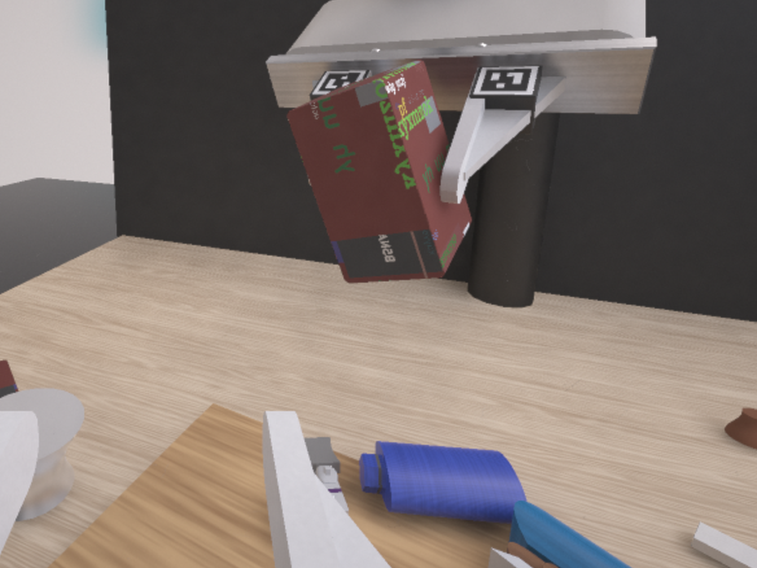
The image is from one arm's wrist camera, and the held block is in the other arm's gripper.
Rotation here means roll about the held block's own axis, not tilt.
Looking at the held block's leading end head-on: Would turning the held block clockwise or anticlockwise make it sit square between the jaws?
clockwise
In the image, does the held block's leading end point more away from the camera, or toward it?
toward
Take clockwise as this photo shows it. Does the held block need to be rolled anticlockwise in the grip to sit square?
no
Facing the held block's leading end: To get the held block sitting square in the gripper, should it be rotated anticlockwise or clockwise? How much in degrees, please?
clockwise, 18 deg
